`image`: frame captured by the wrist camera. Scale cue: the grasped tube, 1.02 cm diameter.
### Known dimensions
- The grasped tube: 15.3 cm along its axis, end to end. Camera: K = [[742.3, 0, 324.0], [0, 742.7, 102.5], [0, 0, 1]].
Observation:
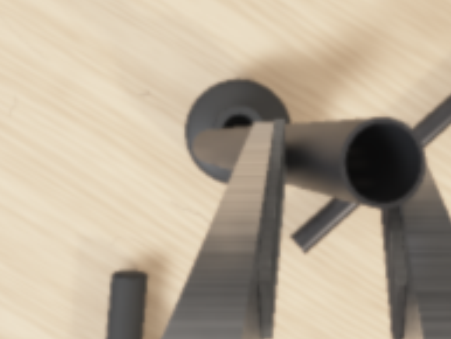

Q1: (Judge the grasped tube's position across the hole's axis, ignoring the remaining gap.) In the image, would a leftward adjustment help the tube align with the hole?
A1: No
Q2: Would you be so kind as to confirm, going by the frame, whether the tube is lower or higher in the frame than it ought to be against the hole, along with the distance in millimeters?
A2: Lower, 4.9 mm
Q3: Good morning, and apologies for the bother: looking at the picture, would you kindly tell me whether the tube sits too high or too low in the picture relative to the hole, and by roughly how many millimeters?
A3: Too low, by 4.9 mm
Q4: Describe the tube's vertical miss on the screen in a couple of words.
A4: Too far down
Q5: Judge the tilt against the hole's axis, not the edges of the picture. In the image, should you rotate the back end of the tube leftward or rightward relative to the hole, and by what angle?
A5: Leftward, 9.0°
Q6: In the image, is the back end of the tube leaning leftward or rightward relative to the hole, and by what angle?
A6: Rightward, 9.0°
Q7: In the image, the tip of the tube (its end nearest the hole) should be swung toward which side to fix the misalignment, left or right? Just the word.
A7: right
